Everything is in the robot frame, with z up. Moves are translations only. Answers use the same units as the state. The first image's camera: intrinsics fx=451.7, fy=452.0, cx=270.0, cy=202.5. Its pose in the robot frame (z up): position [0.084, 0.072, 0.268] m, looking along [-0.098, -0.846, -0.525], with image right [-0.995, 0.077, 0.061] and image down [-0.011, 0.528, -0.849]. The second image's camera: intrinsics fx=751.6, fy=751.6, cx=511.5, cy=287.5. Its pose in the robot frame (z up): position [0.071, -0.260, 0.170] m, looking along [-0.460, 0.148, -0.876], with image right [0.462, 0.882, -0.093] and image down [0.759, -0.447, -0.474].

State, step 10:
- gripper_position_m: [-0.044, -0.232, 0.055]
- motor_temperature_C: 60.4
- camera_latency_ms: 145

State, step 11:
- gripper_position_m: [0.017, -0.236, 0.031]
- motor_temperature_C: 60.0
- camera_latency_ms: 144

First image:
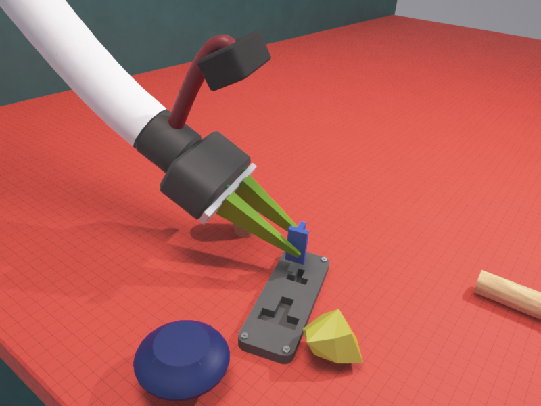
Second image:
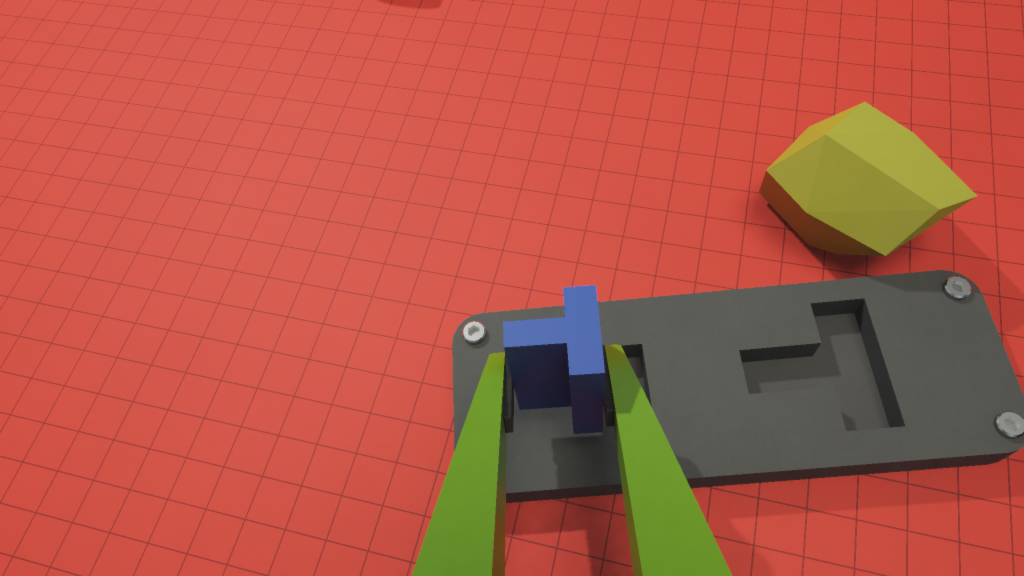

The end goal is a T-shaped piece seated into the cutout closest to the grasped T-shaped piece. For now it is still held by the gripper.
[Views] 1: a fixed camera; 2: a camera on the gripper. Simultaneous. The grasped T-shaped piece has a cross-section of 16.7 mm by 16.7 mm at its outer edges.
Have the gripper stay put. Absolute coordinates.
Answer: [0.017, -0.236, 0.031]
